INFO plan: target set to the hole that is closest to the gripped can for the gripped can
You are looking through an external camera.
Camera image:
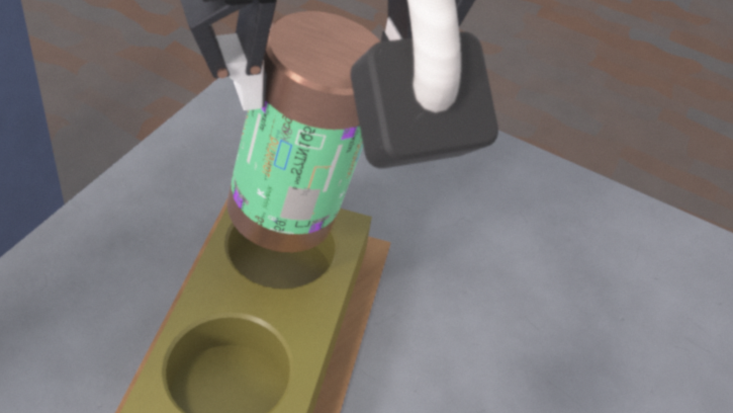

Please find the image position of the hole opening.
(281, 243)

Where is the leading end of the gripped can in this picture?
(280, 211)

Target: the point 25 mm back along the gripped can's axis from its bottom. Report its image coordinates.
(289, 182)

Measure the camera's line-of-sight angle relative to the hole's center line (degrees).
40.0

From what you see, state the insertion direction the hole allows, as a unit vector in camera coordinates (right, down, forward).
[-0.08, 0.71, 0.70]

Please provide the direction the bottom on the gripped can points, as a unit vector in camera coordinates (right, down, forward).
[-0.24, 0.69, 0.68]

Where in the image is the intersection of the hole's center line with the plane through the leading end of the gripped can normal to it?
(284, 209)

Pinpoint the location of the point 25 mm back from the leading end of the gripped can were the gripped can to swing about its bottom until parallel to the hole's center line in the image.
(282, 181)

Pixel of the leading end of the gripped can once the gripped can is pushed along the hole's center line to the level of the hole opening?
(278, 245)

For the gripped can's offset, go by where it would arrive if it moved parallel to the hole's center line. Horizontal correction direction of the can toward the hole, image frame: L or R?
R

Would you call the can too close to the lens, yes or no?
Yes

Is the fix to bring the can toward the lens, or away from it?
Away from the lens, 2 mm.

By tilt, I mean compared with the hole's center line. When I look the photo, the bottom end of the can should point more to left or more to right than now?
right

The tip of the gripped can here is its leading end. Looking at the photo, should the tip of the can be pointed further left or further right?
It should be pointed further right.

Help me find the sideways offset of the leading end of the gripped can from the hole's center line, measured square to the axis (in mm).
3
